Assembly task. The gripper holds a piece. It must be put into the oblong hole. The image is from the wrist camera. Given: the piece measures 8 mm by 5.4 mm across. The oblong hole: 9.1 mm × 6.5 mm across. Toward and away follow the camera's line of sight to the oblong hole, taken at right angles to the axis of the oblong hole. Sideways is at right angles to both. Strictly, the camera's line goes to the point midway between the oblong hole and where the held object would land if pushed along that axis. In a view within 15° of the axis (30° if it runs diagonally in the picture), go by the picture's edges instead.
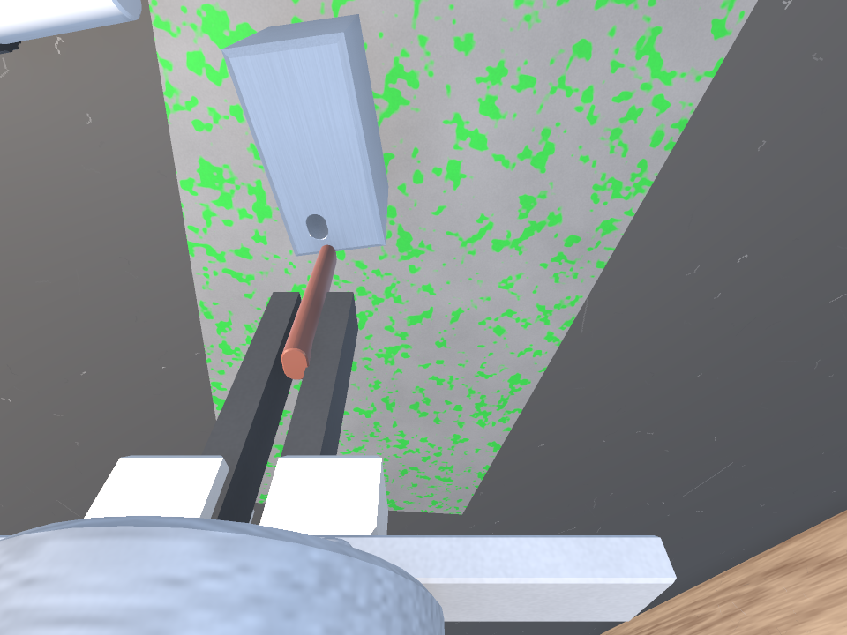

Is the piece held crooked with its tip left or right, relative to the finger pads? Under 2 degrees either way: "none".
left
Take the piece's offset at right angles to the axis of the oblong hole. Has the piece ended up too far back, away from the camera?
Yes
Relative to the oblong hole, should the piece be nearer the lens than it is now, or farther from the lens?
Nearer
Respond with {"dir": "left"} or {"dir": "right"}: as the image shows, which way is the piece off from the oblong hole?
{"dir": "right"}
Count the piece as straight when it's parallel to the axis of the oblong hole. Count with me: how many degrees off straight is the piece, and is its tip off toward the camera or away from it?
12 degrees, away from the camera.
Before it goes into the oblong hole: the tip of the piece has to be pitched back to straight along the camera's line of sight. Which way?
Toward the lens
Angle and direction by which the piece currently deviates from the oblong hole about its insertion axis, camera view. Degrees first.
6° clockwise
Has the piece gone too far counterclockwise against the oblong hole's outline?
No
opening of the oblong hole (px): (317, 227)
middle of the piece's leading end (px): (328, 255)
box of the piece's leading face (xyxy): [320, 244, 336, 266]
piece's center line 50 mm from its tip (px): (306, 329)
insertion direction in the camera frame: [-0.04, -0.64, 0.77]
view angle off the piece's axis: 21 degrees
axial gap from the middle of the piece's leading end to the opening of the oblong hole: 1.7 mm
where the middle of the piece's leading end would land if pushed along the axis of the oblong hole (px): (329, 253)
